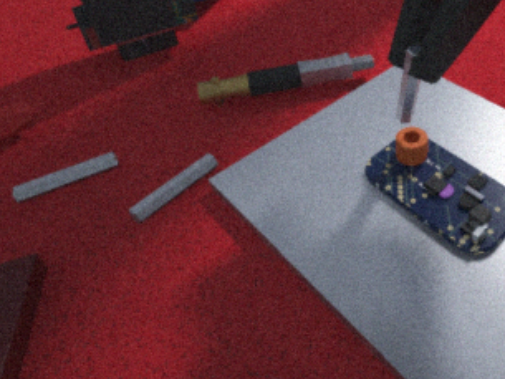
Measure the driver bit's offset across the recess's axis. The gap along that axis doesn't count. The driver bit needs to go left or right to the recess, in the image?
Right

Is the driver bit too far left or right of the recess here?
left

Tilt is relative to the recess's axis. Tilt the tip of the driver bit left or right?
Right

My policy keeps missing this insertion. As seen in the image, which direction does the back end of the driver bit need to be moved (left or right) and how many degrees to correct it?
Left, 8.0 degrees

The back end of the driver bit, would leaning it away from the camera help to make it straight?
Yes

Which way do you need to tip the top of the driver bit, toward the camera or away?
away

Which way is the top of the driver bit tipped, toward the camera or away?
toward

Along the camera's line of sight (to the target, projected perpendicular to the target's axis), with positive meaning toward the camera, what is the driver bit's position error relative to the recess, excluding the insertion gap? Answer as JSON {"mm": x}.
{"mm": -3.5}

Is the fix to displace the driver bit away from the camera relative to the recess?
No
